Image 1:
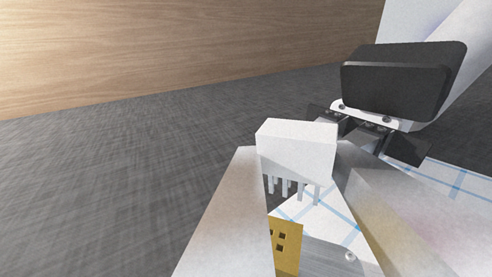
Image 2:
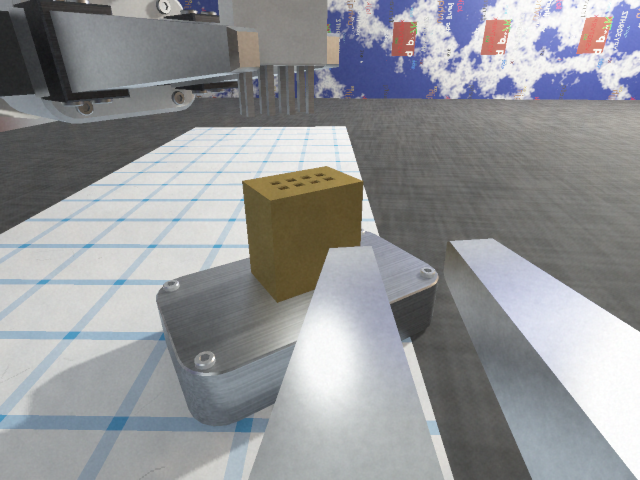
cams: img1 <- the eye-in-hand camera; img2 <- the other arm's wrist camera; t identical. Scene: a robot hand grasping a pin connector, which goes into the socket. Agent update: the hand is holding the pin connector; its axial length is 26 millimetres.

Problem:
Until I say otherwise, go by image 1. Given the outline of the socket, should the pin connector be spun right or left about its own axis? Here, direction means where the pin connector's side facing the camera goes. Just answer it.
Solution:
Right

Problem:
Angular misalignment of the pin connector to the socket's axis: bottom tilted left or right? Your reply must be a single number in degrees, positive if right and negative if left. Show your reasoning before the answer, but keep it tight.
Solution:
Bottom at (293, 192)
20 mm back along its center line: (295, 146)
If it were straight, that would be at (297, 145)
The difference has a component of 2.1 px left
At about 3.38 px/mm, that's 2.1 / 3.38 = 0.6 mm
Its back end leans asin(0.6 / 20) = 2° that way, so its bottom points right
Answer: 2

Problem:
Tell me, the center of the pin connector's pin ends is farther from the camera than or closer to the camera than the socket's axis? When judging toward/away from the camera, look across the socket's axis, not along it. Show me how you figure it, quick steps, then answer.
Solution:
Image 1: bottom at (293, 192), socket at (262, 235)
Image 2: bottom at (277, 114), socket at (302, 180)
Let g be the gap along the axis, d the offset away from image 1's camera, and s the offset to the right in image 1
s ≈ 11.4 mm
In image 1 it looks 13.6 mm out along the axis: 0.53 g + 0.84 d - 0.11 s = 13.6
In image 2 it looks 16.3 mm out along the axis: 0.95 g - 0.23 d - 0.19 s = 16.3
Solving: g = 20.6 mm, d = 4.7 mm
Answer: Farther

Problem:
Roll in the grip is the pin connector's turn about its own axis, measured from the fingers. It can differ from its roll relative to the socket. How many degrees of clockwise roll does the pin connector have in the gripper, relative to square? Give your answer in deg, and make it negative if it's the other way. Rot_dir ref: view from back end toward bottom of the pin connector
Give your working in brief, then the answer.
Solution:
Across its bottom, its midline runs from (271, 186) to (318, 198)
Square in the fingers, that would run from (270, 194) to (317, 190)
So it's rolled about 25° clockwise
Answer: 25
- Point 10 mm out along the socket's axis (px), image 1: (262, 219)
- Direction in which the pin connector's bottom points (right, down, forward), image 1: [0.11, 0.86, 0.50]
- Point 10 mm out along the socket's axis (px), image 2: (301, 147)
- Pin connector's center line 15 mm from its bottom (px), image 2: (274, 45)
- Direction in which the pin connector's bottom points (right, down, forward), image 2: [0.01, 0.92, 0.40]
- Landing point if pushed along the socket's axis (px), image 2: (281, 193)
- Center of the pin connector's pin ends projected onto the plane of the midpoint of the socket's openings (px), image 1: (290, 227)
